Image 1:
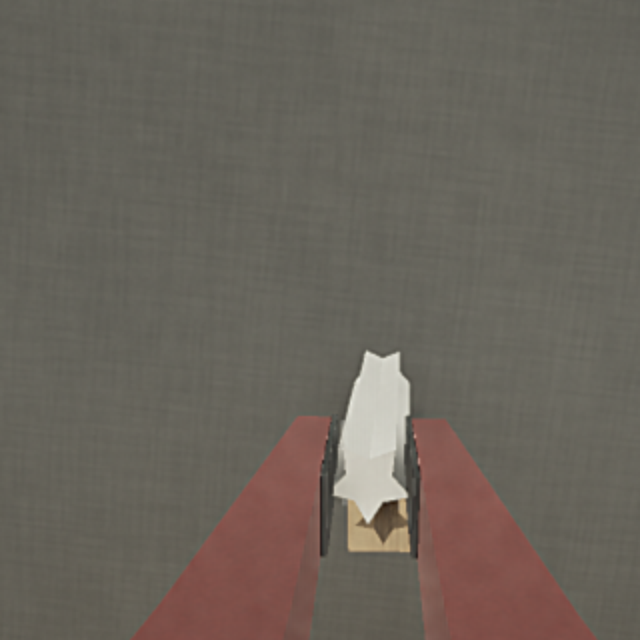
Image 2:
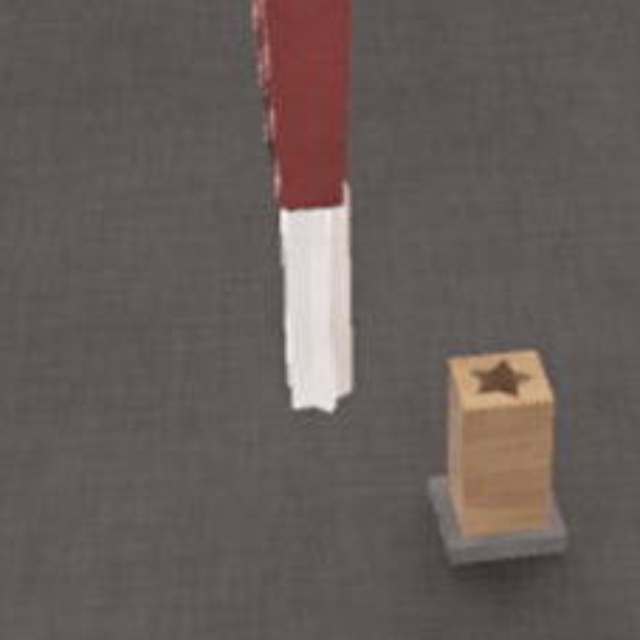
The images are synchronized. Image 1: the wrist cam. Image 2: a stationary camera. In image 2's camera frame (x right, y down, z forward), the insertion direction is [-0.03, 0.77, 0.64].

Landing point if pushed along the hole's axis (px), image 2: (318, 399)
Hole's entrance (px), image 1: (383, 517)
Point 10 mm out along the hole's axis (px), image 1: (383, 535)
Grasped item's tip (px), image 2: (318, 393)
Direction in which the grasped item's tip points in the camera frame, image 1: [0.06, -0.16, 0.98]
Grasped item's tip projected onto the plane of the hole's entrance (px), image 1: (382, 371)
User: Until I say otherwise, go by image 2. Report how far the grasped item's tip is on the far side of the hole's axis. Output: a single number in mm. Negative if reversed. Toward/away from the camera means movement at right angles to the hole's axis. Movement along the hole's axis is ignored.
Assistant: -7.0
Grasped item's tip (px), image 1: (382, 373)
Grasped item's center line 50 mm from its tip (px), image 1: (373, 446)
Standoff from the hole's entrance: 1.6 mm
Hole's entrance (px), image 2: (500, 379)
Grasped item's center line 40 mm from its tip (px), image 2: (313, 236)
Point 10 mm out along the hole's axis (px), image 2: (501, 341)
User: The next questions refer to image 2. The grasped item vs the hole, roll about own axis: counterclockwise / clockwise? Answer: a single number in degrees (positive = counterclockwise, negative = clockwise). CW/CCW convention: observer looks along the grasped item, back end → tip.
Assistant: -1
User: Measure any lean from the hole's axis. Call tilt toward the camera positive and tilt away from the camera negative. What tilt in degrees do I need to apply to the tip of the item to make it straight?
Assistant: +2°
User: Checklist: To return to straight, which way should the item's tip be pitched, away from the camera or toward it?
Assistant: The tip should be pitched 2° toward the camera.
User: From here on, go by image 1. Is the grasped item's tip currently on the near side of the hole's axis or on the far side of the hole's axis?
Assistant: Near side
